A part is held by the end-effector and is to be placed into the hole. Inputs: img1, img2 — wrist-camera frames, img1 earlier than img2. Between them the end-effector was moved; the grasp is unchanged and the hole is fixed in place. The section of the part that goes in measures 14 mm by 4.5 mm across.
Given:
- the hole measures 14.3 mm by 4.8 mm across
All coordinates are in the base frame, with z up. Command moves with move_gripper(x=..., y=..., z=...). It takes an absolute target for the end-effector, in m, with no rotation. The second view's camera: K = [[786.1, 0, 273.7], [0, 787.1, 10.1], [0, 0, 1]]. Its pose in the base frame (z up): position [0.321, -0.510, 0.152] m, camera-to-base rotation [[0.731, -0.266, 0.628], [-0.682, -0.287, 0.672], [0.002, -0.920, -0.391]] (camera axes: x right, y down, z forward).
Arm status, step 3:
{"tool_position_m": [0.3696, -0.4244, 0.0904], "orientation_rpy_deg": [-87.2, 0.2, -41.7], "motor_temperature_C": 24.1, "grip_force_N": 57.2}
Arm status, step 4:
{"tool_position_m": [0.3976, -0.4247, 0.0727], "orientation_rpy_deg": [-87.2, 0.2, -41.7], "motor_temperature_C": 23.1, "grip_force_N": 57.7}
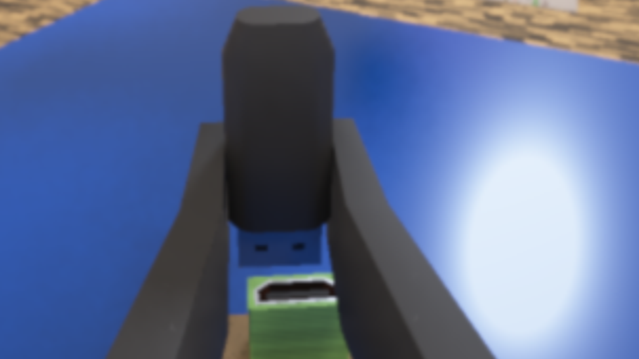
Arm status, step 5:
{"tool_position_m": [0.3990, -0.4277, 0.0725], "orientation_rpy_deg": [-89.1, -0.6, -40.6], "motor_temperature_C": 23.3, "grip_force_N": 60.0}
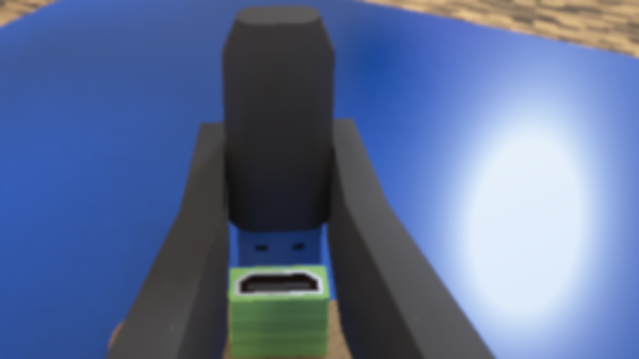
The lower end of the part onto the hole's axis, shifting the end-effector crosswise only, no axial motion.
move_gripper(x=0.4019, y=-0.4245, z=0.0725)

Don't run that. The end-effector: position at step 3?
[0.3696, -0.4244, 0.0904]

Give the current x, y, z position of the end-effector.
[0.3990, -0.4277, 0.0725]
